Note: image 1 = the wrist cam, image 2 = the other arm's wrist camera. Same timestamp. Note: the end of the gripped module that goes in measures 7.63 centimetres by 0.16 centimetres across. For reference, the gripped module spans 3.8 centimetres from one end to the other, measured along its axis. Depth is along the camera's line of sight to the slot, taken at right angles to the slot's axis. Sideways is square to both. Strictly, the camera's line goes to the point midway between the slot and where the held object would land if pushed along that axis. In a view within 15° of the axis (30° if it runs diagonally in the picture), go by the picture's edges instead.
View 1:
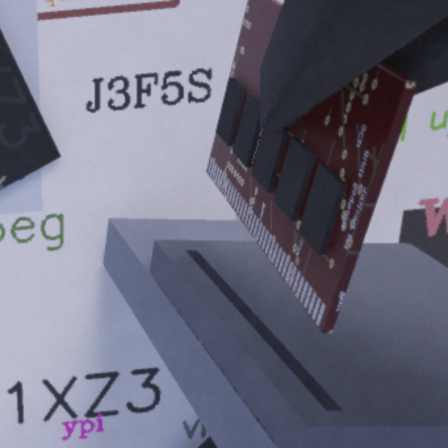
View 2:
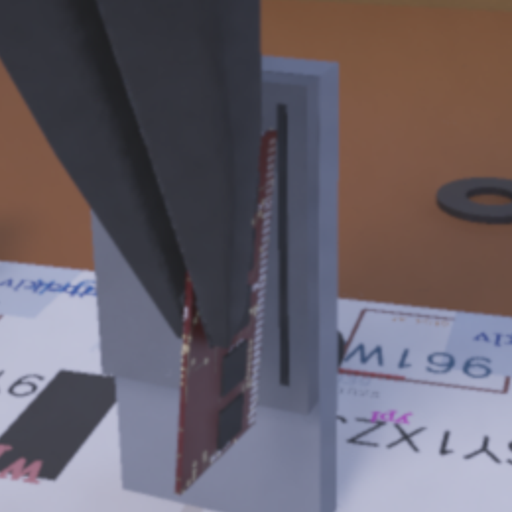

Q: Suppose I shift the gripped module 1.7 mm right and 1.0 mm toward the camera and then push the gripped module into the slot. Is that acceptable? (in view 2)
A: No. That move goes the wrong way. Tilt the gripped module's back end 4.9° right, pivoting on its leading end. Twist it 3.3° counterclockwise, as seen from its back end. Shift the gripped module 1.7 mm left and 1.0 mm toward the camera. Then slide it straight in.
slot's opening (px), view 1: (249, 315)
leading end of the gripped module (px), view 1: (257, 239)
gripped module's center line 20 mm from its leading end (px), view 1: (287, 133)
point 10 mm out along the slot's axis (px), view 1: (259, 266)
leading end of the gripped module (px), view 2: (263, 280)
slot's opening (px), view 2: (283, 250)
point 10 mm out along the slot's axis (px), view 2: (267, 265)
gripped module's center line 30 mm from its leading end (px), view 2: (203, 324)
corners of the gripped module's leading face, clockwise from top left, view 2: (270, 135), (276, 136), (255, 417), (250, 415)
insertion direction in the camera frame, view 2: [0.36, -0.29, 0.88]
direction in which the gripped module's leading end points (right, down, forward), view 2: [0.41, -0.21, 0.89]
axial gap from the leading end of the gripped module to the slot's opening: 14.7 mm
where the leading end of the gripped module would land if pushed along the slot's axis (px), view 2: (285, 257)
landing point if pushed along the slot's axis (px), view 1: (243, 311)
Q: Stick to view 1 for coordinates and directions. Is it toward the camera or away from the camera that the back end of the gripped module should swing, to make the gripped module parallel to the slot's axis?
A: away
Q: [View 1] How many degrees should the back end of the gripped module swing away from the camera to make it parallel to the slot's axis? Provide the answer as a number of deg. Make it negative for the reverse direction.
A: 3.0
